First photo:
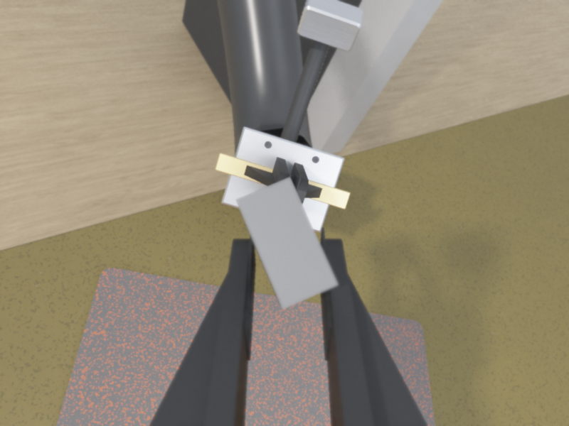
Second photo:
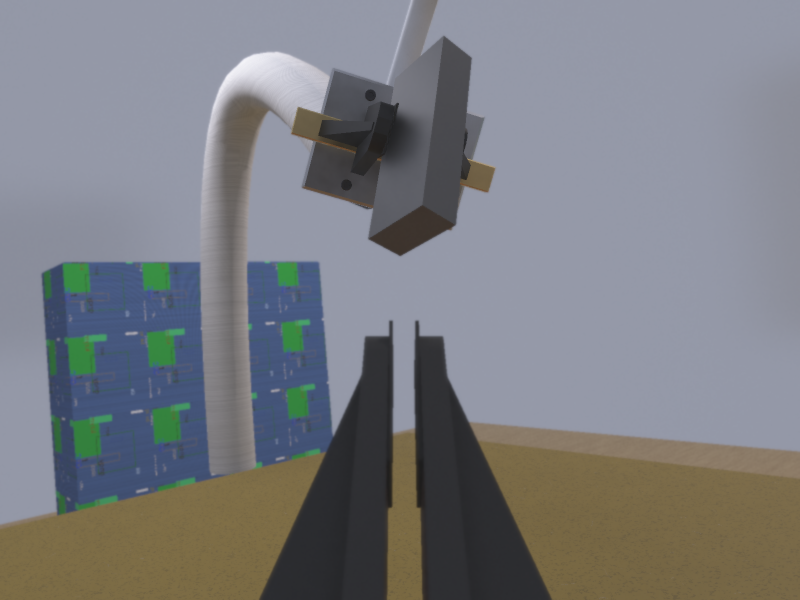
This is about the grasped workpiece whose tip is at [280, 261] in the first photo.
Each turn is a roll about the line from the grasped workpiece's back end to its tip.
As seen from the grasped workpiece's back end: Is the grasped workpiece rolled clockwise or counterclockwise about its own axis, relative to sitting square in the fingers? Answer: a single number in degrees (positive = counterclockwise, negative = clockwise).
24
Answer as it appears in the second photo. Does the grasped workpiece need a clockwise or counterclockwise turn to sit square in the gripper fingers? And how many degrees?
counterclockwise, 24°
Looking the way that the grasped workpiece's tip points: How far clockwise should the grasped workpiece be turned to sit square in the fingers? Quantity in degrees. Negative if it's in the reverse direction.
24
